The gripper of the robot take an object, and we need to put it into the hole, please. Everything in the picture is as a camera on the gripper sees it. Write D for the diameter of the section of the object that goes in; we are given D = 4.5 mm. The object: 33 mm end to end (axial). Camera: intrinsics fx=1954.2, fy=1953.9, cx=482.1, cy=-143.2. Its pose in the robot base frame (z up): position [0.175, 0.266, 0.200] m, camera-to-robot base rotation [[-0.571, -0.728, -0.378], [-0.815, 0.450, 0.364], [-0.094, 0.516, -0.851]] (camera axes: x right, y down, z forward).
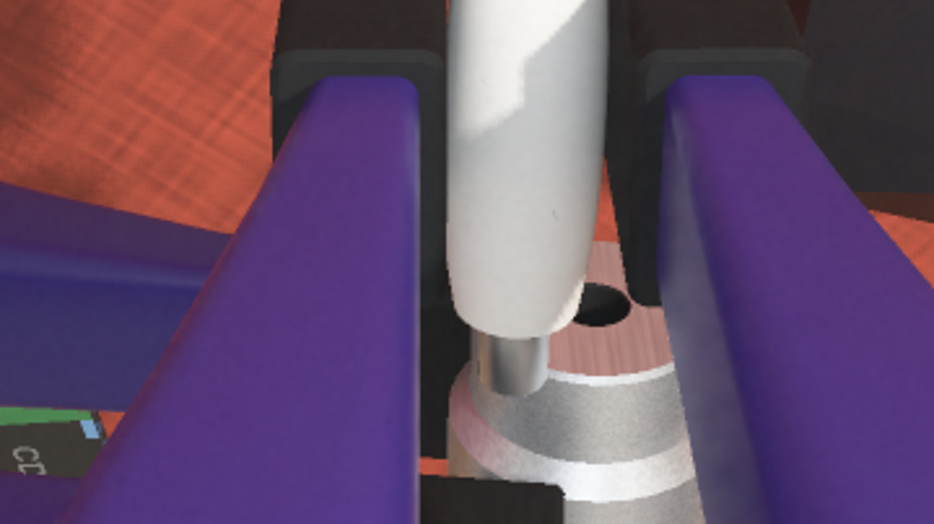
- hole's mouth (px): (593, 304)
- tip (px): (512, 375)
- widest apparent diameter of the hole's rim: 69 px
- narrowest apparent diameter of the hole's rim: 40 px
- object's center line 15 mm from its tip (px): (521, 174)
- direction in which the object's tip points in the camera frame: [-0.03, 0.93, 0.37]
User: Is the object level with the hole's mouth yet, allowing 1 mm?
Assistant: yes
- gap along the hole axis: 0.2 mm
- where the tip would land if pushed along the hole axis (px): (512, 377)
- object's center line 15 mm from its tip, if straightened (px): (517, 174)
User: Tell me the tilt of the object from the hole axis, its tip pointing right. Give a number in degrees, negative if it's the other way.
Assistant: -0.9
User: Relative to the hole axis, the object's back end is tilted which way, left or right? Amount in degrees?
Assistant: 0.9 deg right
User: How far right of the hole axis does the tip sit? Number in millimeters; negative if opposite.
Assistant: -5.3
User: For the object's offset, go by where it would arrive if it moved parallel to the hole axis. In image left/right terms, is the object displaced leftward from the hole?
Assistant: Yes
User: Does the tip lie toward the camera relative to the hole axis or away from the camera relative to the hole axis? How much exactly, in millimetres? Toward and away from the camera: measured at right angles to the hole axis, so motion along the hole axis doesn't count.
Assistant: 8.6 mm toward
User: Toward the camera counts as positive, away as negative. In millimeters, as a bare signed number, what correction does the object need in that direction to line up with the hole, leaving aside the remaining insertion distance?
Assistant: -8.6
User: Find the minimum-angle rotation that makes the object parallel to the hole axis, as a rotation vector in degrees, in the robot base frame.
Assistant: [0, 0, 1]
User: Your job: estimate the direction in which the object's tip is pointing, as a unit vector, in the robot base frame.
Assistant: [-0.80, 0.58, 0.17]
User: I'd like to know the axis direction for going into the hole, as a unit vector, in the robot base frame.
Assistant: [-0.81, 0.57, 0.17]
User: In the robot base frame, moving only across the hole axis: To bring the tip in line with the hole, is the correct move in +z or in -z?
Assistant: -z
